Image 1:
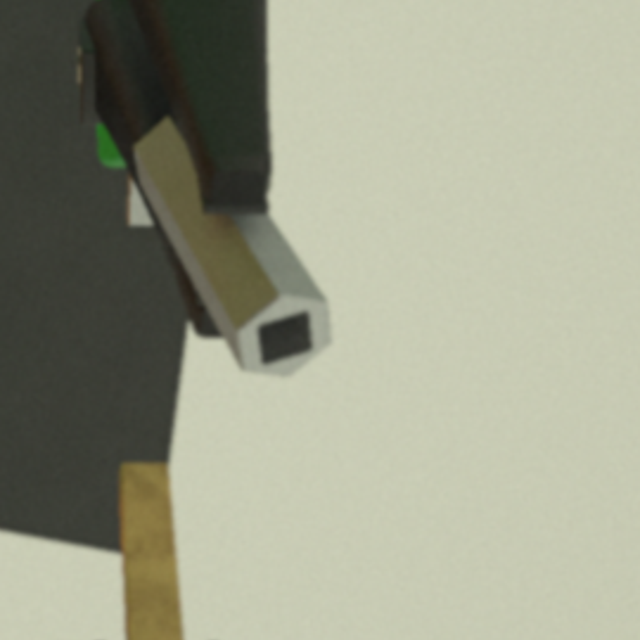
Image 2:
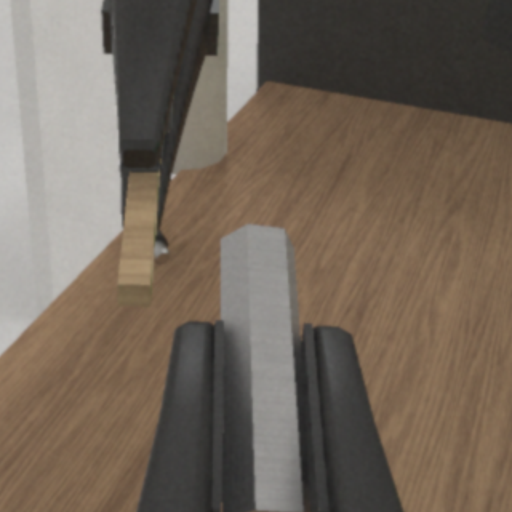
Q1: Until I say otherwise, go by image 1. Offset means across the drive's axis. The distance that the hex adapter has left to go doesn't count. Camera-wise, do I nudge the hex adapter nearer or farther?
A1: farther
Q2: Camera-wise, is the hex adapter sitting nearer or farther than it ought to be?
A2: nearer
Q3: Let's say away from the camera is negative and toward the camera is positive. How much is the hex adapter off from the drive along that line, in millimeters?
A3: +19.8 mm
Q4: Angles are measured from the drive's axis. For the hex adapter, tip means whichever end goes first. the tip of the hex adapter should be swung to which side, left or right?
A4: left
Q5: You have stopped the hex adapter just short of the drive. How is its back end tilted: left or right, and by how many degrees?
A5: Left, 13°
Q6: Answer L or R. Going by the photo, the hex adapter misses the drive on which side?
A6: R
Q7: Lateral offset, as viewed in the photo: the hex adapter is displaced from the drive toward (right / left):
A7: Right
